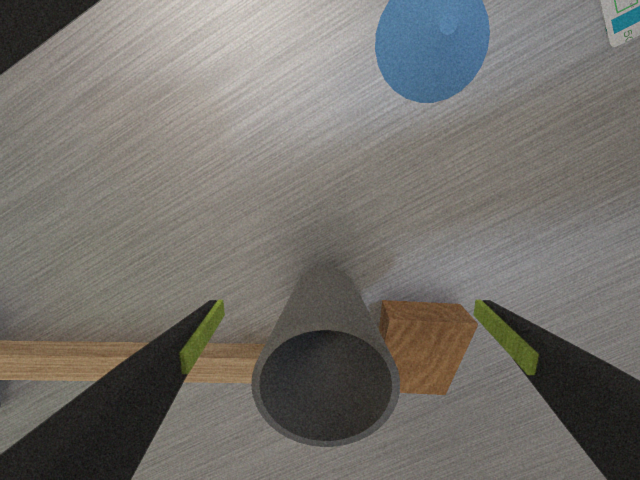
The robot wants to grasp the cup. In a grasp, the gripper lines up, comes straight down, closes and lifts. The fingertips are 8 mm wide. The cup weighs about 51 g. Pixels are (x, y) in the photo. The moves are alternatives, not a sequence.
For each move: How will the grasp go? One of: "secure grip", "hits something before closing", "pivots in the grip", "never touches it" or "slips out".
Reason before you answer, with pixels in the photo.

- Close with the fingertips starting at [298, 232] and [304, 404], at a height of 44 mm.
Way in: clear.
The fingers overlap it by 46 mm from their tips.
Width at the pads: 58 mm
Once gripped, the pads press on it about 10° from head-on.
Weight: about 51 g
Center of mass: [325, 329], 14 mm horizontally from the middle of where it's gripped
The pads can hold that.
Answer: secure grip

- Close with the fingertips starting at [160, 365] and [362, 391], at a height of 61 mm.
Way in: a finger hits the cup at [372, 432].
Answer: hits something before closing

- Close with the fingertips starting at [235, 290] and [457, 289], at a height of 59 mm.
Way in: clear.
The fingers overlap it by 30 mm from their tips.
They meet a corner or a slope.
That's too steep for friction to hold.
Answer: slips out
